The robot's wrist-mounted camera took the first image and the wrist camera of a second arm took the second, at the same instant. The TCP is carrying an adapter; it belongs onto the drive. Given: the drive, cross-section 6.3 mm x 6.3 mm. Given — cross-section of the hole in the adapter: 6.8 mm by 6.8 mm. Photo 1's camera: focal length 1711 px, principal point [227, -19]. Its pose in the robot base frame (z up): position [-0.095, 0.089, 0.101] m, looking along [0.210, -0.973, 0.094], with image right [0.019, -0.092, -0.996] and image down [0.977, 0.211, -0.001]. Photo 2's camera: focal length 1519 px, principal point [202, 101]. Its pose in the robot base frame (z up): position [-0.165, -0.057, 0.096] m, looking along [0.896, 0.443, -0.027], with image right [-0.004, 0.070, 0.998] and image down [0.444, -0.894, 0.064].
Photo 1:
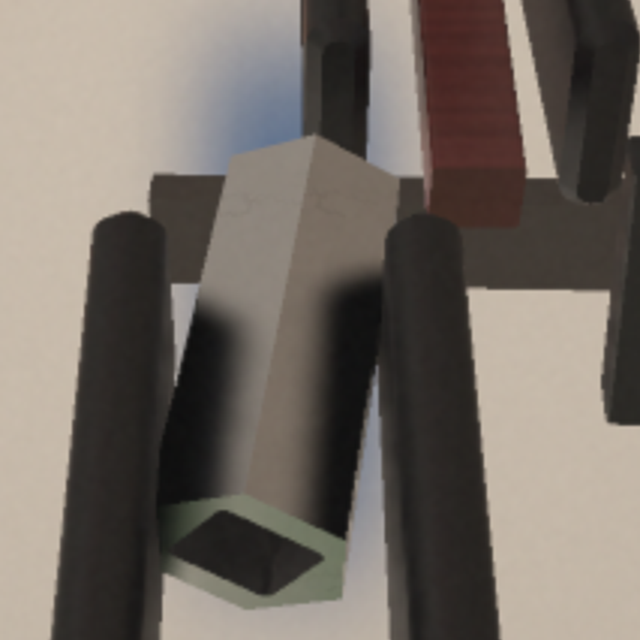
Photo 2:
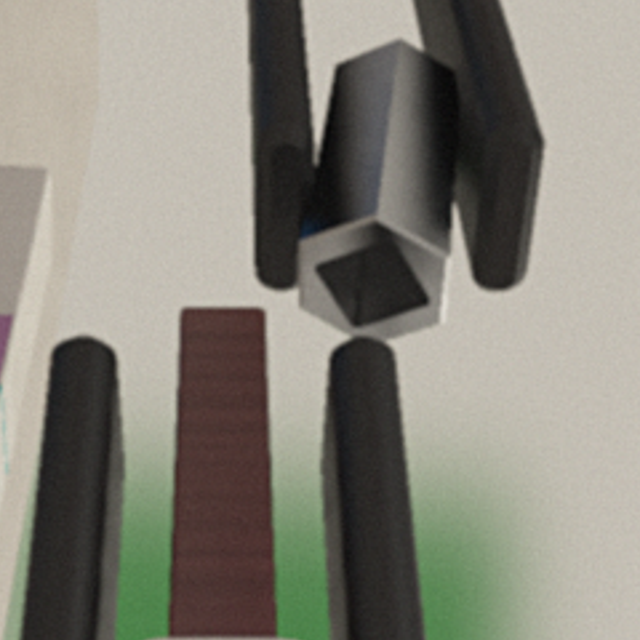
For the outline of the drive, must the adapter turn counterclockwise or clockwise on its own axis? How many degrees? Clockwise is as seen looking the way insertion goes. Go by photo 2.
30° counterclockwise
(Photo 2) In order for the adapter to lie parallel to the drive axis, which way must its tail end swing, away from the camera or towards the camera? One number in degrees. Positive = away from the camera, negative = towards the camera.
-1
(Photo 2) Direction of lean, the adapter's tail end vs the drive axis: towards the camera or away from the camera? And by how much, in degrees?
1° away
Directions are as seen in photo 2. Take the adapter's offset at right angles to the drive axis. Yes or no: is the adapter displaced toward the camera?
Yes
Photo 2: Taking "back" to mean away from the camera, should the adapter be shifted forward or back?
back
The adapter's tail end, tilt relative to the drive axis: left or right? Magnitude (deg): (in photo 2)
9° right
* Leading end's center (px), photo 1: [314, 195]
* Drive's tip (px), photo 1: [476, 198]
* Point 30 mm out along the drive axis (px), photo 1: [521, 620]
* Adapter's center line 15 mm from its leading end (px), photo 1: [277, 388]
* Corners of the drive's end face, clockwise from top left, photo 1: [432, 167], [527, 168], [518, 228], [426, 227]
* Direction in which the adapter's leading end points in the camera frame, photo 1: [0.18, -0.67, 0.72]
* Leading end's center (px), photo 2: [372, 284]
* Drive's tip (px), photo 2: [222, 340]
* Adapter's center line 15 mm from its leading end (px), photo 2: [387, 169]
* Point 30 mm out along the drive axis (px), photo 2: [223, 117]
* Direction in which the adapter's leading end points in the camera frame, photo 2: [-0.17, 0.53, -0.83]
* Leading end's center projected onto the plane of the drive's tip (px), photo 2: [375, 307]
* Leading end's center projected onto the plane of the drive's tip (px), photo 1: [313, 166]
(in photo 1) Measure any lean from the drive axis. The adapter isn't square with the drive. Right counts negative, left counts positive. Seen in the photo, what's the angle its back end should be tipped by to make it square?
-9°
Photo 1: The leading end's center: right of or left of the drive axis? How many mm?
11 mm left
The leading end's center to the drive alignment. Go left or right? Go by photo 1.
Right
